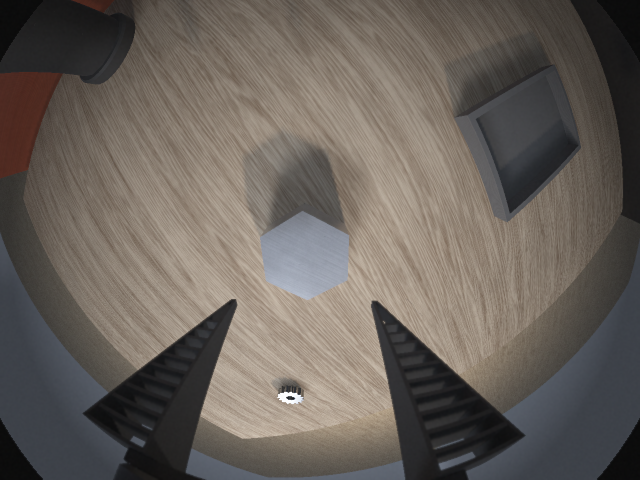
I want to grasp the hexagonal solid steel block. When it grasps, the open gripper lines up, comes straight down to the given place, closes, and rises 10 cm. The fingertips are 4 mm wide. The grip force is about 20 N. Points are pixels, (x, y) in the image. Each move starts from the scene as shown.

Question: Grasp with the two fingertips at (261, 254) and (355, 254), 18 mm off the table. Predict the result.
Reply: It's held firmly, and lifts cleanly.

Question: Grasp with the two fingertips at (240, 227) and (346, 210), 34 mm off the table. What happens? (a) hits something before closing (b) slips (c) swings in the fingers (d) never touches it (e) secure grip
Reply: d

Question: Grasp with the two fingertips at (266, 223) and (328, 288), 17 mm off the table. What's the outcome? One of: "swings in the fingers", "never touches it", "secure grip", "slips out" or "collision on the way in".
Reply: secure grip

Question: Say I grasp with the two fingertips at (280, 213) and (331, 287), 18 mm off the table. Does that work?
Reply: Yes.

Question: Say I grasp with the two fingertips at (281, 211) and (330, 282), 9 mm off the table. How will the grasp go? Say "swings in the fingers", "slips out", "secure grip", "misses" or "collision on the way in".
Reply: secure grip

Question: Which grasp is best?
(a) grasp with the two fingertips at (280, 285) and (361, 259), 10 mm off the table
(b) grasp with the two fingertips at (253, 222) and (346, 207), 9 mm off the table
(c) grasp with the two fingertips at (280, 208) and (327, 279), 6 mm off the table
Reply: (c)

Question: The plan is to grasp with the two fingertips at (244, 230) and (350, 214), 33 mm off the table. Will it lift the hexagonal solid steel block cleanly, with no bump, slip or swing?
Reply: No.

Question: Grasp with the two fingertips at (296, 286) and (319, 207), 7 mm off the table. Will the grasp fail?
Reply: No
